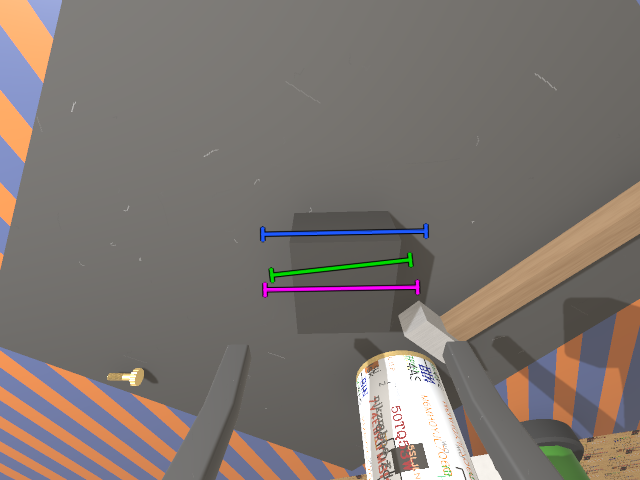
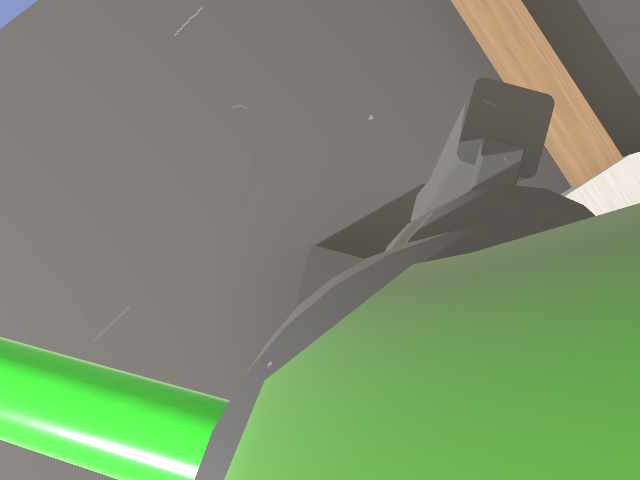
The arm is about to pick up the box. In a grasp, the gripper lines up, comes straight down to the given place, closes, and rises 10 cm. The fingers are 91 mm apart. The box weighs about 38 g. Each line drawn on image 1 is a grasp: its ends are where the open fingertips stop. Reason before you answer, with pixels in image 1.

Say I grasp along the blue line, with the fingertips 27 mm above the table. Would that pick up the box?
Open fingertips: (262, 234) and (426, 231)
Way in: clear.
The fingers overlap it by 9 mm from their tips.
Width at the pads: 59 mm
Once gripped, the pads press on it head-on.
Weight: about 38 g
Center of mass: (342, 273), 34 mm horizontally from the middle of where it's gripped
The pads can hold that.
Answer: Yes
